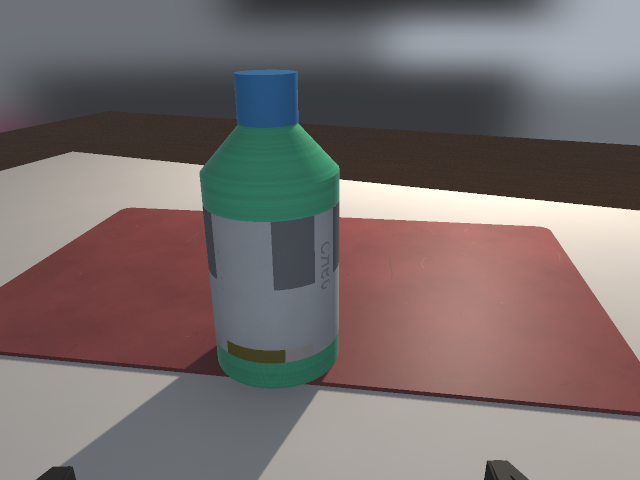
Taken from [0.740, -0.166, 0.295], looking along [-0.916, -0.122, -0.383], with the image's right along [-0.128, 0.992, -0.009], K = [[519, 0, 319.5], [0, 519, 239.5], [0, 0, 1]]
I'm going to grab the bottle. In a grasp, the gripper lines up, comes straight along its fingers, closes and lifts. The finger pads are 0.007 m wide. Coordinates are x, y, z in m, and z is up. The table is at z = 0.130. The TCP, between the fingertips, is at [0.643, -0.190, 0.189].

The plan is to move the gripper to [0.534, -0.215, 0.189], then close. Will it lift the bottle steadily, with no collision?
No.

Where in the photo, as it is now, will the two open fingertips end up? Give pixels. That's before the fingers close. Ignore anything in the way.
[158, 278] and [389, 275]

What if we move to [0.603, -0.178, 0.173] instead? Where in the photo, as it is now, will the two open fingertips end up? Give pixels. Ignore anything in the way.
[185, 420] and [496, 416]

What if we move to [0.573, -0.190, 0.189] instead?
[179, 327] and [454, 324]

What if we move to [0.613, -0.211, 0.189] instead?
[65, 391] and [398, 387]

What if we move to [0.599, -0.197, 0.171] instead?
[137, 413] and [437, 409]

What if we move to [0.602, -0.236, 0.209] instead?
[1, 314] and [323, 310]
